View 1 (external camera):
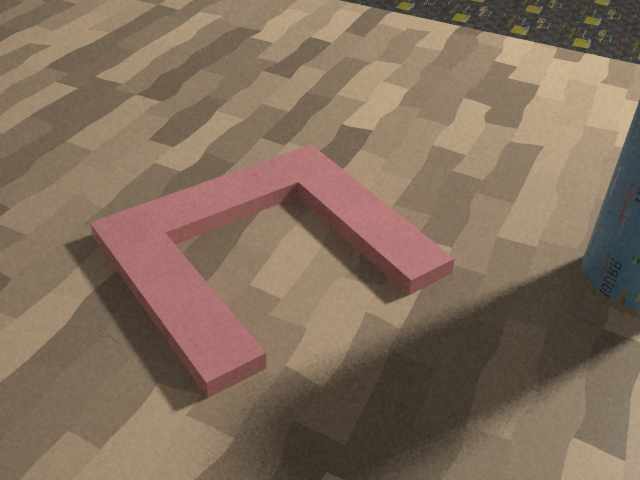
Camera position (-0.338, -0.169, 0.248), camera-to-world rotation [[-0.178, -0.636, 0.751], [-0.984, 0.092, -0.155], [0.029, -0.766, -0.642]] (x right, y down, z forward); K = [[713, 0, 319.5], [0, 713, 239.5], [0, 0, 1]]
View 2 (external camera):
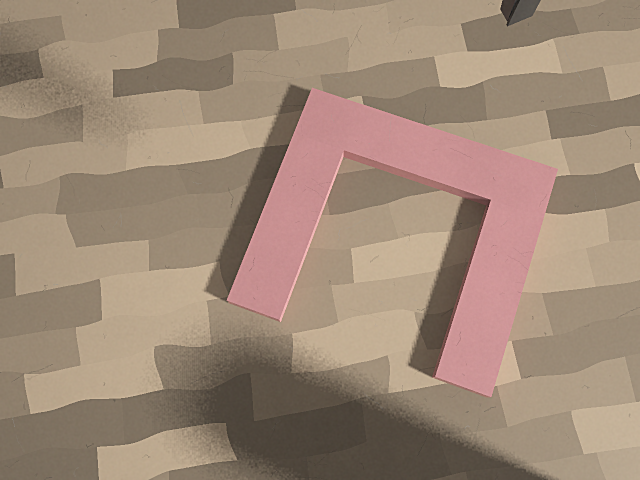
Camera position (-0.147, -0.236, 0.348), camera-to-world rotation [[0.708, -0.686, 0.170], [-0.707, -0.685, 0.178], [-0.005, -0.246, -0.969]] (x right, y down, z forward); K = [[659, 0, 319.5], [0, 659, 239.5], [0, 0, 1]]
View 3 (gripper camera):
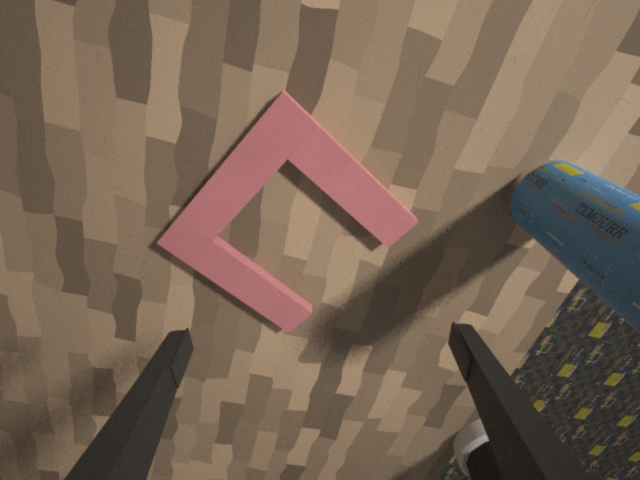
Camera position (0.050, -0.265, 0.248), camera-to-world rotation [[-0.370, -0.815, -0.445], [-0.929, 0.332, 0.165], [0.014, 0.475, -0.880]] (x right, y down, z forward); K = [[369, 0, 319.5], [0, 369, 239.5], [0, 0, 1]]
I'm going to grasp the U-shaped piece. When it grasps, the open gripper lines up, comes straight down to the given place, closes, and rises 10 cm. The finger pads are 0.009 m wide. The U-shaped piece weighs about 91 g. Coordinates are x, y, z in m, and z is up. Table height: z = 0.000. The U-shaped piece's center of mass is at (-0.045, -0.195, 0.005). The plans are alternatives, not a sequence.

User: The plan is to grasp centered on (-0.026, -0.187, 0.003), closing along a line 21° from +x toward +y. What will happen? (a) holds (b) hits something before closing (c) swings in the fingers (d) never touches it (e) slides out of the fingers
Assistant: a

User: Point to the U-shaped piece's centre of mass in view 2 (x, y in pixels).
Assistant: (402, 215)

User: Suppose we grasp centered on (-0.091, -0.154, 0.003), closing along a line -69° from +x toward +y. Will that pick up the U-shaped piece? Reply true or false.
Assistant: true

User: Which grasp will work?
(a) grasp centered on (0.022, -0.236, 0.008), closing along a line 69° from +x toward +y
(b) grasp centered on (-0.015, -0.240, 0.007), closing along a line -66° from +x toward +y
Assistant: (b)

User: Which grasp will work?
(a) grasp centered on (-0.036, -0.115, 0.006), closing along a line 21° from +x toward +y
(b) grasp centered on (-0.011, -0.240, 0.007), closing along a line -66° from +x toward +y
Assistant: (b)

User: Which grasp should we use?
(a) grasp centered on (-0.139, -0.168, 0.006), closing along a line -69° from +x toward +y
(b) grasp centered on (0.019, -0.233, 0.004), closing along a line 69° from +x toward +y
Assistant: (a)

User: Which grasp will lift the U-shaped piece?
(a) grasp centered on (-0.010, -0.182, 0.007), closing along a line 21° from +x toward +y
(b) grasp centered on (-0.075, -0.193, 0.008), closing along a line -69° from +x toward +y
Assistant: (a)
